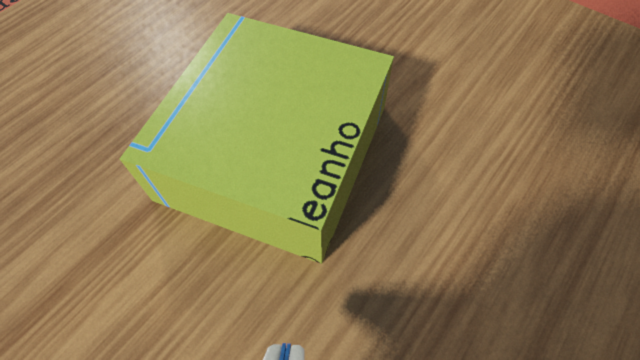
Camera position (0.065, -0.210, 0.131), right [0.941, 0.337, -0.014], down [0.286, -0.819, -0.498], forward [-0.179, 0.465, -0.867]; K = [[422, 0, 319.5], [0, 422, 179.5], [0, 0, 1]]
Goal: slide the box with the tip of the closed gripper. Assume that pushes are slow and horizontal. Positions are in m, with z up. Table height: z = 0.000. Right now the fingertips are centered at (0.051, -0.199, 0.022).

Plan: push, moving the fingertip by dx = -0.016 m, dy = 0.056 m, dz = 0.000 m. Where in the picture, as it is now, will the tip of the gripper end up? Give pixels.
(307, 151)

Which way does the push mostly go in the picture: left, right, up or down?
up

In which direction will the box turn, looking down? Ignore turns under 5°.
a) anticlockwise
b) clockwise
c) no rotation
a

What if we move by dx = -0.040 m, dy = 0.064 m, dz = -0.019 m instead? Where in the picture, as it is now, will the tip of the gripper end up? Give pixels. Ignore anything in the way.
(254, 143)
